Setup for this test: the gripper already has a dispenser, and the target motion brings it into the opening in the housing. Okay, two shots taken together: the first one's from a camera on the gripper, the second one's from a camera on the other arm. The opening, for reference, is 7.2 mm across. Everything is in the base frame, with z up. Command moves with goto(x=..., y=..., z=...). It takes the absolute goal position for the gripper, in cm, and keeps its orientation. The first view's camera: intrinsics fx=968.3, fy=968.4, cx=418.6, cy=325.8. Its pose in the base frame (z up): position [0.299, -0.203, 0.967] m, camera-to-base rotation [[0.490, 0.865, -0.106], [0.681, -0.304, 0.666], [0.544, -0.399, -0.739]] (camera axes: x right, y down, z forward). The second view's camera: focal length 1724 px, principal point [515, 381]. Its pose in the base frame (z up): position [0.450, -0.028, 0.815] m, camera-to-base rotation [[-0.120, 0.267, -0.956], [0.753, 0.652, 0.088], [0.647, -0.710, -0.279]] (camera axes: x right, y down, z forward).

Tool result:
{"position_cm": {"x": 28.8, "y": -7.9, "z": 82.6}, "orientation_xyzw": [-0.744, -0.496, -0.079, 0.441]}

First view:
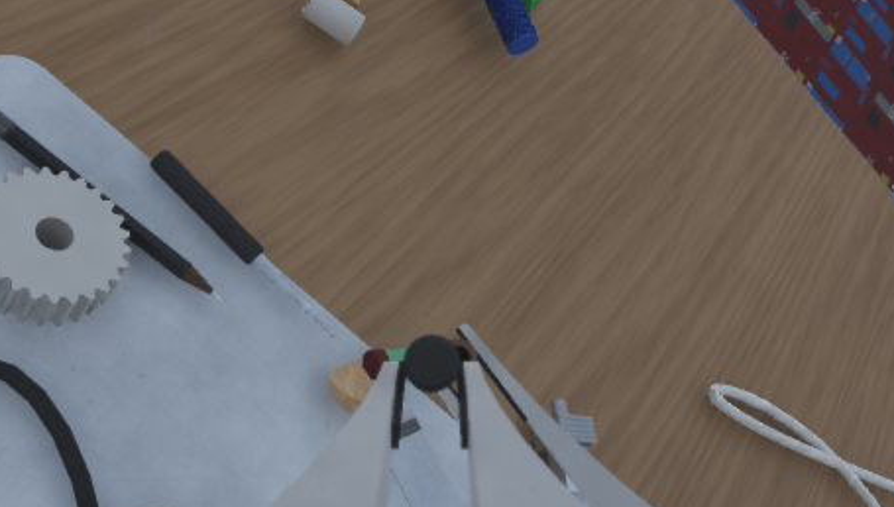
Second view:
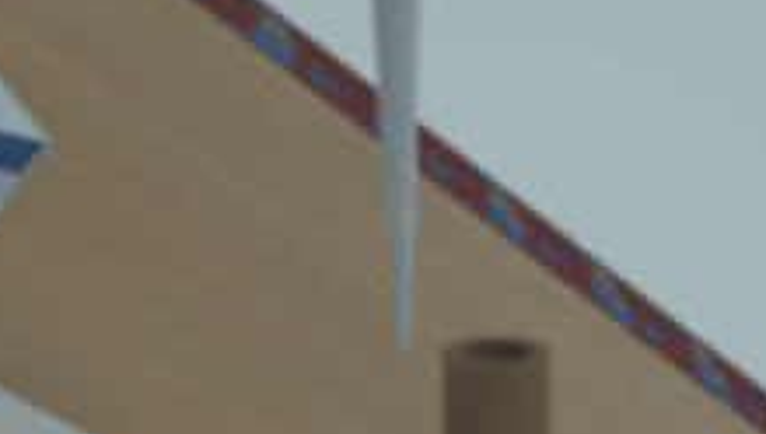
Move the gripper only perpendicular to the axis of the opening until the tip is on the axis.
goto(x=28.8, y=-7.2, z=83.2)
